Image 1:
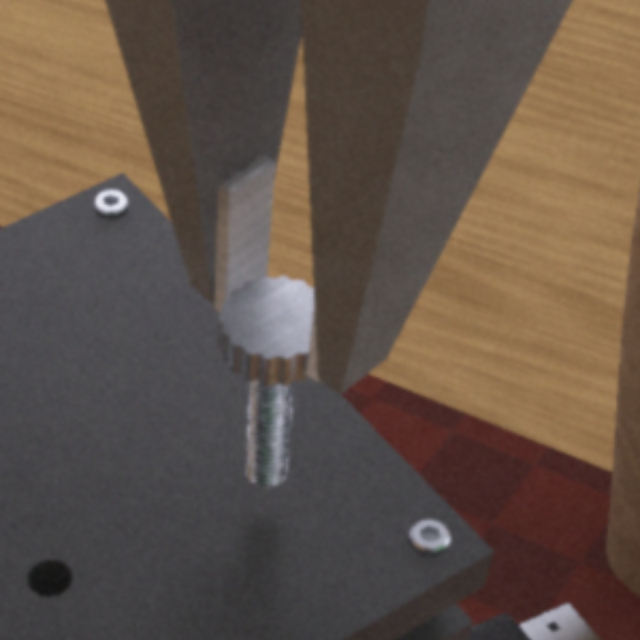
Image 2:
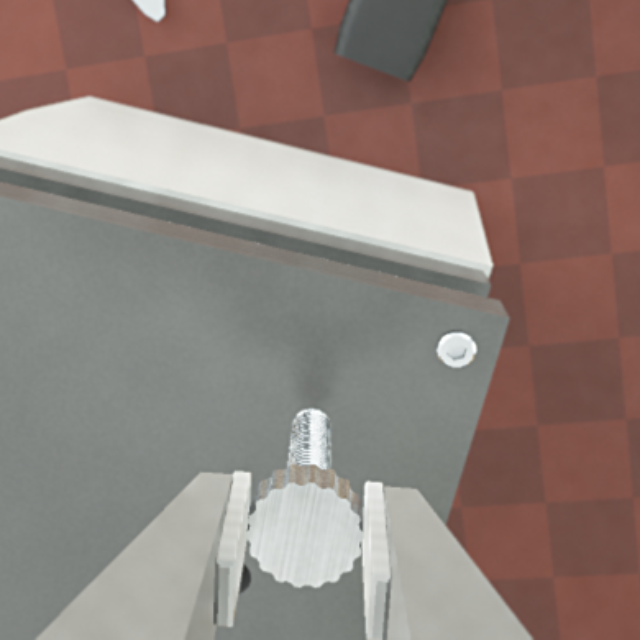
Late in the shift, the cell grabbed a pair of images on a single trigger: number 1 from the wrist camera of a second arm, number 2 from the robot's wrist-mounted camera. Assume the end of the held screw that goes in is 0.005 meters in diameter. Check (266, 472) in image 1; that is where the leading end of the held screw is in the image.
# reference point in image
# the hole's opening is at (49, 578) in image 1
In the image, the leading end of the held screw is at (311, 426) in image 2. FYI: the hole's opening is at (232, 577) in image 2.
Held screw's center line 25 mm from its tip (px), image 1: (276, 324)
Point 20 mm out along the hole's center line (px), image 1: (36, 472)
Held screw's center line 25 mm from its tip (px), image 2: (304, 530)
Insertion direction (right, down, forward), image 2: [0.10, -0.24, 0.96]
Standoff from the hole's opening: 5.7 mm
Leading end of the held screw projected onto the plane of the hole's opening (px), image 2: (312, 408)
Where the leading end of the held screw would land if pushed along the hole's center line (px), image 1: (264, 502)
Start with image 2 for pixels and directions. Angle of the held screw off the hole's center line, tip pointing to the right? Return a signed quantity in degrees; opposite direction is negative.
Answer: 0
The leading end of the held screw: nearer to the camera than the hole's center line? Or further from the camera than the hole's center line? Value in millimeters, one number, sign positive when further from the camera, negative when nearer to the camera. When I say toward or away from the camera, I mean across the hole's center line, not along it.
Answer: -27.1
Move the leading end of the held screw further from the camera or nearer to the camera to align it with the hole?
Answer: Further
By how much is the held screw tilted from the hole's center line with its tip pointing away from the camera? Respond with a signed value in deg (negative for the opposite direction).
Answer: 0
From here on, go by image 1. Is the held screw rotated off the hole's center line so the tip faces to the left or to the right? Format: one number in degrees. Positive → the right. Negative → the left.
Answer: 0
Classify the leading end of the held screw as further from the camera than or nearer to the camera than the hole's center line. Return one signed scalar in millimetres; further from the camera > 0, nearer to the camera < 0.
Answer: 10.8
